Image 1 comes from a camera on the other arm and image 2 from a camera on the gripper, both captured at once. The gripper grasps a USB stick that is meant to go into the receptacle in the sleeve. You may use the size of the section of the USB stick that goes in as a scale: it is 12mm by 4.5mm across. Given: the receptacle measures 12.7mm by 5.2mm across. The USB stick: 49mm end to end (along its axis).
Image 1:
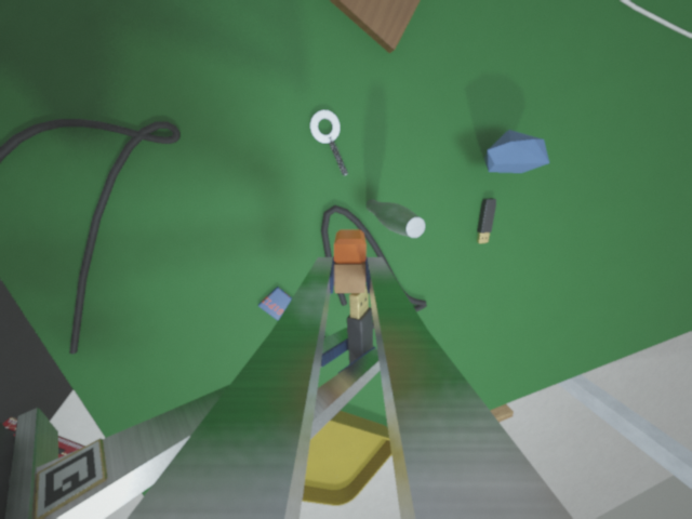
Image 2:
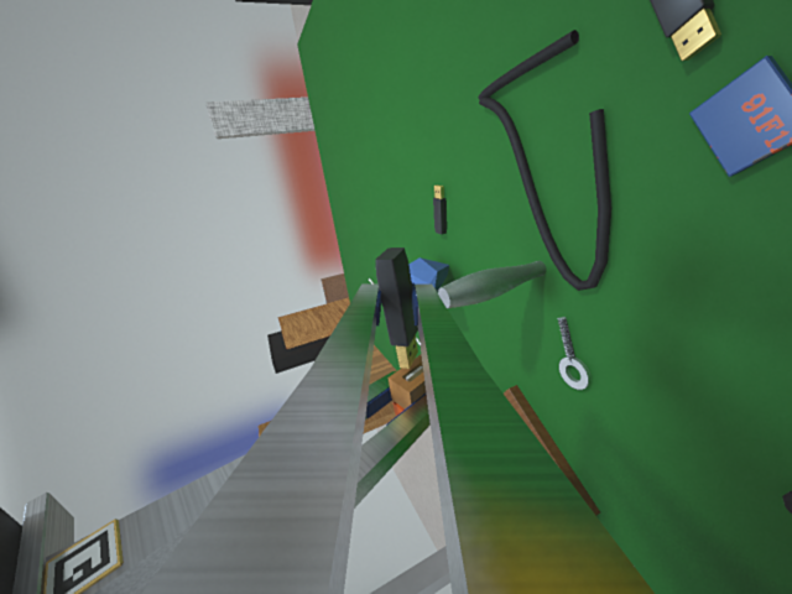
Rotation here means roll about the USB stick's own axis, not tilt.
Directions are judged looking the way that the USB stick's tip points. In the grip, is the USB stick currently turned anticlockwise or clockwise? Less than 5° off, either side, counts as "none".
clockwise
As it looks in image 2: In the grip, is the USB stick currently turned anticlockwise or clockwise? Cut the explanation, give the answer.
clockwise
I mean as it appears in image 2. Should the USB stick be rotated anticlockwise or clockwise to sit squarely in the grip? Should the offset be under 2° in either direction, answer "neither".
anticlockwise
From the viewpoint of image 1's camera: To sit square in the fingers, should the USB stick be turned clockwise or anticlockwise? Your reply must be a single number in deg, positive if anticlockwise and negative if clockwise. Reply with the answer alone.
-21.9
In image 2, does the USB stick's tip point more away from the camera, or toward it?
away
